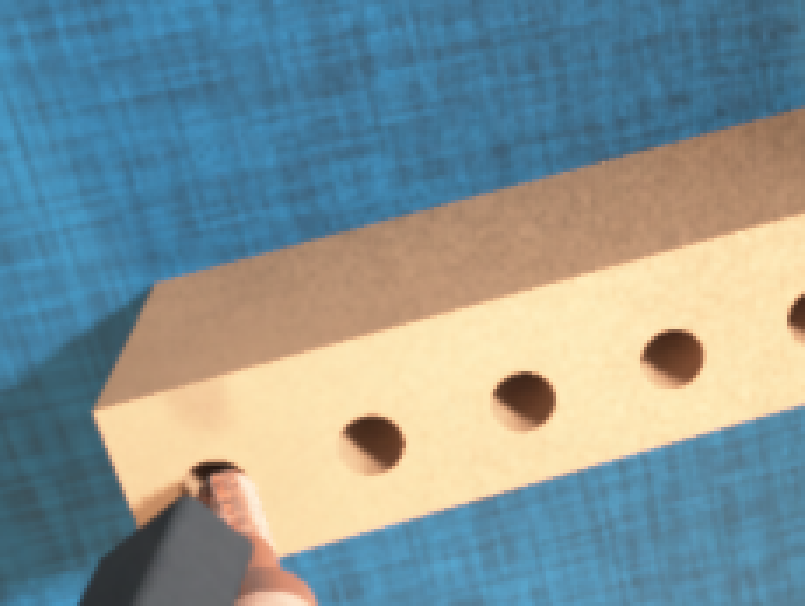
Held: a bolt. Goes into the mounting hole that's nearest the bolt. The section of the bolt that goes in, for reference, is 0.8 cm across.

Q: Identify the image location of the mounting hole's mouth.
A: [215, 490]
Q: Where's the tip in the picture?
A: [226, 500]
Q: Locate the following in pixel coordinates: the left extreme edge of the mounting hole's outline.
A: [180, 484]
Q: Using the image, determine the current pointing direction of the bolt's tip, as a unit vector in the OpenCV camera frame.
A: [-0.35, -0.03, 0.93]
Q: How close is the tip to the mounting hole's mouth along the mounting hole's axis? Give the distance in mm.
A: 5.8 mm
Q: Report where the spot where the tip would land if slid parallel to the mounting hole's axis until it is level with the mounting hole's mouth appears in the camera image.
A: [232, 475]
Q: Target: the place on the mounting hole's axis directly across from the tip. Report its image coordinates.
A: [209, 515]
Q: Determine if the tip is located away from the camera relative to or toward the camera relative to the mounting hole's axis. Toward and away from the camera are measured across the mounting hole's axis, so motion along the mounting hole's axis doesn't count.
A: Toward
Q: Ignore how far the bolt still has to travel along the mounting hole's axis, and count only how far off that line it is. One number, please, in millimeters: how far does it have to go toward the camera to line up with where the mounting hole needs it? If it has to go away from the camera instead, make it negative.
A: -2.5 mm
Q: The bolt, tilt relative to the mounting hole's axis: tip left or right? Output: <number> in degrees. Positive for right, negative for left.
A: -8.0
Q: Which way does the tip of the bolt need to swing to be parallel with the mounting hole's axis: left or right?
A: Right
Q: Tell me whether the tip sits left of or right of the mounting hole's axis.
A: Right
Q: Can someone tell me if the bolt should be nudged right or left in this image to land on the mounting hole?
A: It should be nudged left.
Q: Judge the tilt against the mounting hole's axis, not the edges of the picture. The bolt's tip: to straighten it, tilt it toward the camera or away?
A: Toward, by 15.9°.
